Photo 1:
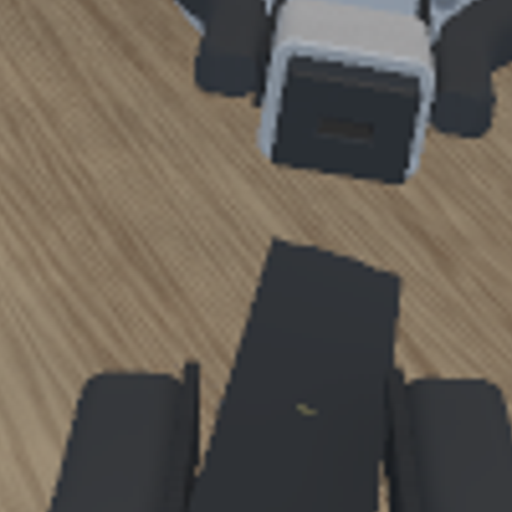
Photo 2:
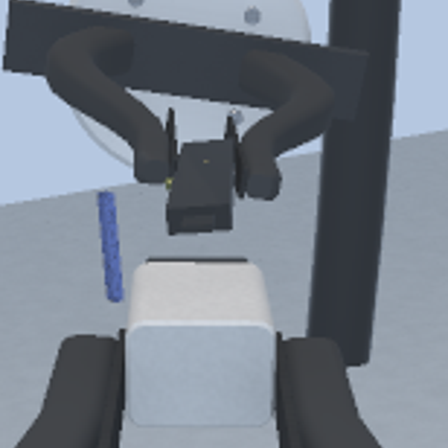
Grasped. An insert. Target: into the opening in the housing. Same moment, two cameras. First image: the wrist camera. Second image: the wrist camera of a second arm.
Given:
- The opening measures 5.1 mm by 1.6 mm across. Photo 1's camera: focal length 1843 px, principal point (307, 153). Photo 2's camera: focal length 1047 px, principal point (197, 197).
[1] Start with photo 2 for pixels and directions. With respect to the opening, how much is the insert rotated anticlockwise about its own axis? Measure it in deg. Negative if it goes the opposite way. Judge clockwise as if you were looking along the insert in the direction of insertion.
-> -7
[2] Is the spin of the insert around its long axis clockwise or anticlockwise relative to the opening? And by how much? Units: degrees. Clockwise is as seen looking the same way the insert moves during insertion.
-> Clockwise, 7 deg
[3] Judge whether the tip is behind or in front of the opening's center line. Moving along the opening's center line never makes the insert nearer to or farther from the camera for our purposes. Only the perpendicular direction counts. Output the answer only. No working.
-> Behind
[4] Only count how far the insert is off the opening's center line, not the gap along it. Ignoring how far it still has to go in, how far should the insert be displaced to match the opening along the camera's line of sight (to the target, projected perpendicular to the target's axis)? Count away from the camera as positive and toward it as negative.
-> -1.7 mm
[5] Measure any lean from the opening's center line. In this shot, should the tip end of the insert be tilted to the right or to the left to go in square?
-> It should be tilted to the right.
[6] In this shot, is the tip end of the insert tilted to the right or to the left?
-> It's tilted to the left.
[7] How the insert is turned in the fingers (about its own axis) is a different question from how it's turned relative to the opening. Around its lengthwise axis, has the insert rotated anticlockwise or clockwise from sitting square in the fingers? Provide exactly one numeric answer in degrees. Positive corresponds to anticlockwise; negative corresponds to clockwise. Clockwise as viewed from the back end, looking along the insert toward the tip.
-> -15
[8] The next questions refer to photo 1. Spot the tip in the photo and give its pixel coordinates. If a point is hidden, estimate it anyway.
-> (333, 260)
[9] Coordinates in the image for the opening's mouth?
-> (345, 129)
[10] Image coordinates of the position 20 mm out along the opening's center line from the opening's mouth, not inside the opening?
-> (345, 200)
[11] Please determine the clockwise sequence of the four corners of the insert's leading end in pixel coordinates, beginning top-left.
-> (307, 243), (365, 261), (360, 277), (302, 259)
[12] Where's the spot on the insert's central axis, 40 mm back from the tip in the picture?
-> (283, 500)
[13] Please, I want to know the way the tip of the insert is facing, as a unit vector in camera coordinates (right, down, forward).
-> [0.09, -0.30, 0.95]
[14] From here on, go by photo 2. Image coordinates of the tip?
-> (197, 229)
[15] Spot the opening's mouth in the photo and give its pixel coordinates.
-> (196, 291)
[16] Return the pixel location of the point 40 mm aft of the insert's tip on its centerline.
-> (207, 162)
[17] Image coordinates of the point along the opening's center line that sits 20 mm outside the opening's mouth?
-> (194, 240)
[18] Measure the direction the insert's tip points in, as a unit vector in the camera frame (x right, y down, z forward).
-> [-0.05, 0.29, -0.95]
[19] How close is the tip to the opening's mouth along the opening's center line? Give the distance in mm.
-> 29.9 mm
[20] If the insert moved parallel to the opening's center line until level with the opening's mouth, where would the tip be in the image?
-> (201, 303)
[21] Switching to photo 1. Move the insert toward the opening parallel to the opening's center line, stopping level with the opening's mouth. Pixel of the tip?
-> (336, 145)
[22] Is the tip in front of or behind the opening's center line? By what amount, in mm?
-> Behind, 1.6 mm
